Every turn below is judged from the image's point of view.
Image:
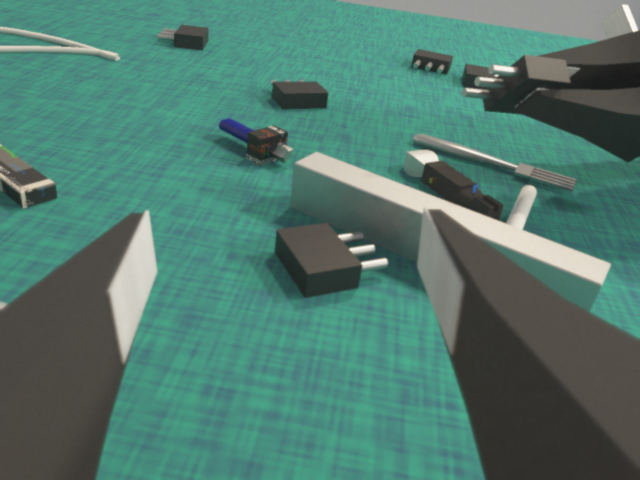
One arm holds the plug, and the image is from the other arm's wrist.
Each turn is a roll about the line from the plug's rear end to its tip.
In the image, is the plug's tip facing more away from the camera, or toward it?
Toward
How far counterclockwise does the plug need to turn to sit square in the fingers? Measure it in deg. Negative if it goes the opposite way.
+5
